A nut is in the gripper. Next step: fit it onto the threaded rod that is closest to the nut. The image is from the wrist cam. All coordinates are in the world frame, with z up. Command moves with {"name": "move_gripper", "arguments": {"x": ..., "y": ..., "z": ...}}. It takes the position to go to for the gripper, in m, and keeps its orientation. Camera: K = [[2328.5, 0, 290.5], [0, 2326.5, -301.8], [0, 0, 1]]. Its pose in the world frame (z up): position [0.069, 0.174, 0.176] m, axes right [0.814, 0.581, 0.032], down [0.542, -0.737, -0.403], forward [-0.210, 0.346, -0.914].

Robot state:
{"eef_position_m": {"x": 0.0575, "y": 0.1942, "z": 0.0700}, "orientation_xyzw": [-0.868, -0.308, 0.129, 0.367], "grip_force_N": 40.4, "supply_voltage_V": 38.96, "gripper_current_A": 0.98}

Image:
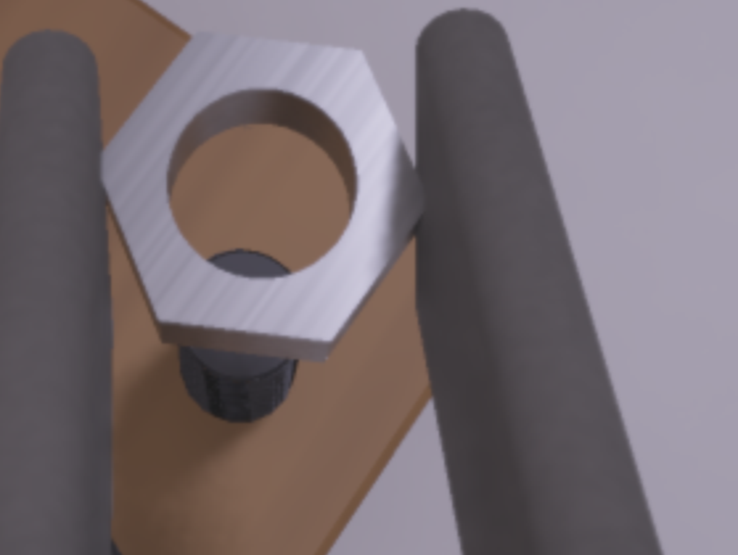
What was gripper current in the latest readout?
0.98 A
